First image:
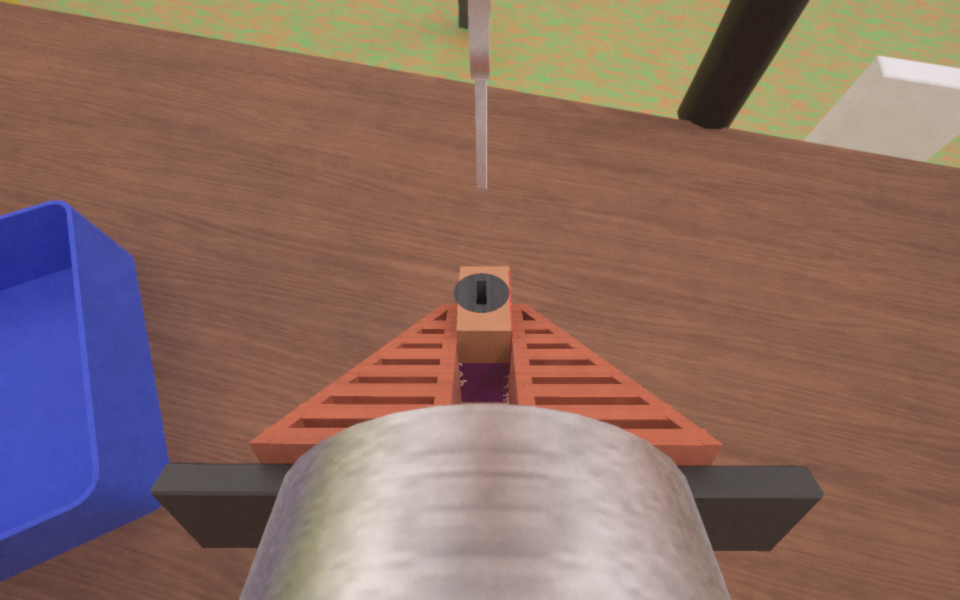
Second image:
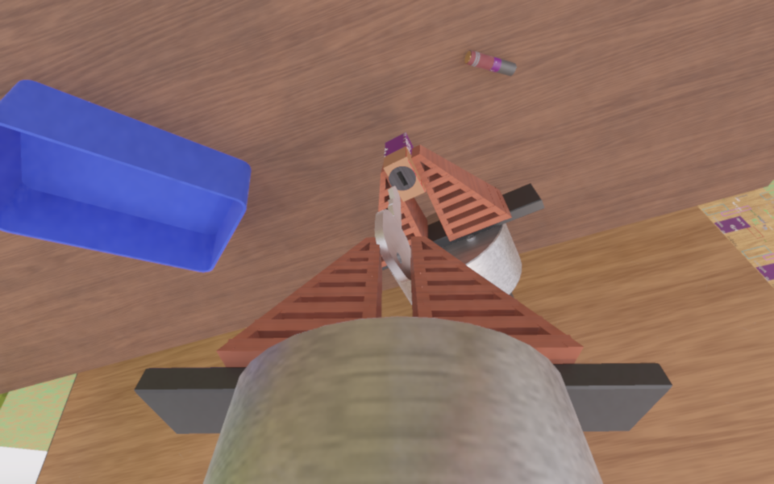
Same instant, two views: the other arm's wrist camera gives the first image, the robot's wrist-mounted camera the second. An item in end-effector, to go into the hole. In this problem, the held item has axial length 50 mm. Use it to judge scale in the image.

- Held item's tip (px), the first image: [482, 189]
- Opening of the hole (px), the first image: [481, 292]
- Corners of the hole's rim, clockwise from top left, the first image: [476, 280], [486, 280], [486, 304], [476, 304]
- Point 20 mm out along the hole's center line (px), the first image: [481, 227]
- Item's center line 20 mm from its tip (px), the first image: [481, 100]
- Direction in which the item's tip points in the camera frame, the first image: [0.01, 0.66, 0.75]
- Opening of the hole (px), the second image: [402, 178]
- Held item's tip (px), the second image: [394, 188]
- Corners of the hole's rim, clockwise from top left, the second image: [396, 173], [400, 170], [408, 184], [403, 186]
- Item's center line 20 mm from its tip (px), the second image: [394, 216]
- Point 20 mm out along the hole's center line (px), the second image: [402, 199]
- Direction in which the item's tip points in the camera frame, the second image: [0.01, -0.65, 0.76]
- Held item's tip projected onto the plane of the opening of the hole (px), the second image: [394, 164]
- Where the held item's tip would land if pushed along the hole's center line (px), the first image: [482, 268]

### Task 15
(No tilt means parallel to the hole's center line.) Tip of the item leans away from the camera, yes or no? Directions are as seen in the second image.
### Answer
No

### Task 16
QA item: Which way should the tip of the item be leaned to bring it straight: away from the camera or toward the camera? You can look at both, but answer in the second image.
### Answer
The tip should be leaned 2° away from the camera.

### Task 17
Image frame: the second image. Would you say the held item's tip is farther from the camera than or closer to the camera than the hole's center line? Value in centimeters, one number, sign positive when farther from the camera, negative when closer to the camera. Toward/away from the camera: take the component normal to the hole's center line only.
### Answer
-0.79

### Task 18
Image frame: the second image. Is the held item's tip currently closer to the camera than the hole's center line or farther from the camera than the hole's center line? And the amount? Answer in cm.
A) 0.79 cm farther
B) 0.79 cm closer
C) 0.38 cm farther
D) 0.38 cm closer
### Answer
B

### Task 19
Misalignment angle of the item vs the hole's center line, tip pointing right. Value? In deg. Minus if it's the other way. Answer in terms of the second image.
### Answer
-1

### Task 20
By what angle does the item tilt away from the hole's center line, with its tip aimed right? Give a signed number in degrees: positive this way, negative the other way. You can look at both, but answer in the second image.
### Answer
-1

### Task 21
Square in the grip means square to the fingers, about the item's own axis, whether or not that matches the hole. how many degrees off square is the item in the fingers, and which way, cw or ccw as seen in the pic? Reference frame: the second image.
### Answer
26° ccw

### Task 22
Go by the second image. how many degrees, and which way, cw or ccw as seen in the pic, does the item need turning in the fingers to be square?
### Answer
26° cw

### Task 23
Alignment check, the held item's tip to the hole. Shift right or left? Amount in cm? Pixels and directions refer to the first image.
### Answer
0.03 cm left

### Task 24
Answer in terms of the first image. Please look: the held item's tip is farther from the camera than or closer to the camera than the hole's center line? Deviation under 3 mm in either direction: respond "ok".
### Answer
Farther

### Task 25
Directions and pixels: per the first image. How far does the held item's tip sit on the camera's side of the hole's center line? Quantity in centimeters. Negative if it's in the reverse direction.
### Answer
-0.88
